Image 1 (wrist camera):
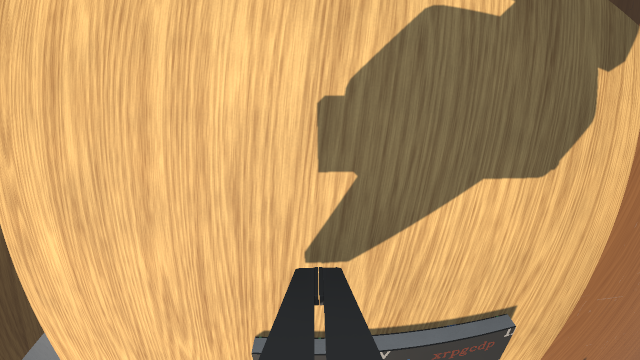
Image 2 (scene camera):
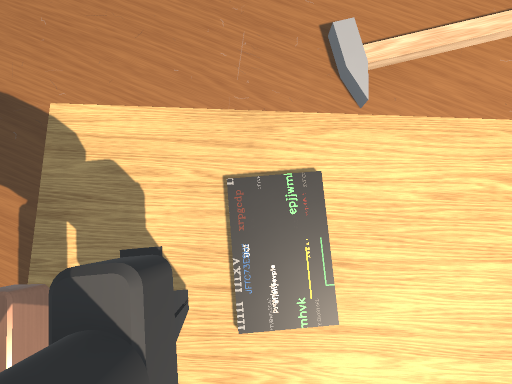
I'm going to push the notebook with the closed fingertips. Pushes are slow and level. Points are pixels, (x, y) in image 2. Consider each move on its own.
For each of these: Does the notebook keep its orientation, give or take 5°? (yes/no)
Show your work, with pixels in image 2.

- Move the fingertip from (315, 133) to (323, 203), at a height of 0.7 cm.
Center of mass: (280, 249)
Looking along the push, its line passes 4.2 cm left of the center of mass.
Pushing on the left turns it clockwise.
Answer: no

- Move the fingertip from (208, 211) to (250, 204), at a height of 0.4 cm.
Center of mass: (280, 249)
Looking along the push, its line passes 4.5 cm left of the center of mass.
Pushing on the left turns it clockwise.
Answer: no

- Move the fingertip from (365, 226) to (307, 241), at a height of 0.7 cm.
Center of mass: (280, 249)
The line of the push goes through the center of mass.
That leaves almost no lever to turn it.
Answer: yes

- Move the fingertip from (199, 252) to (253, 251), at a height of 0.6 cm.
Center of mass: (280, 249)
Looking along the push, its line passes 0.1 cm right of the center of mass.
That leaves almost no lever to turn it.
Answer: yes

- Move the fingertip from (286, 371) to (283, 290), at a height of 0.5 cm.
Center of mass: (280, 249)
Looking along the push, its line passes 0.1 cm right of the center of mass.
That leaves almost no lever to turn it.
Answer: yes
